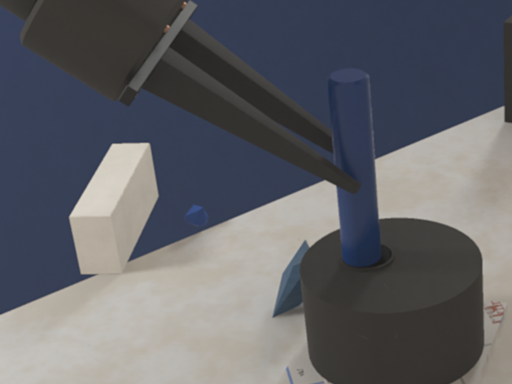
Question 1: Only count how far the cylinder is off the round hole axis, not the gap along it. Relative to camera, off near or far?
Near
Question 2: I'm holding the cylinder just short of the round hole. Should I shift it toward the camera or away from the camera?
I should shift it away from the camera.
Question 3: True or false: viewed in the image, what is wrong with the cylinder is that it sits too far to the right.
False
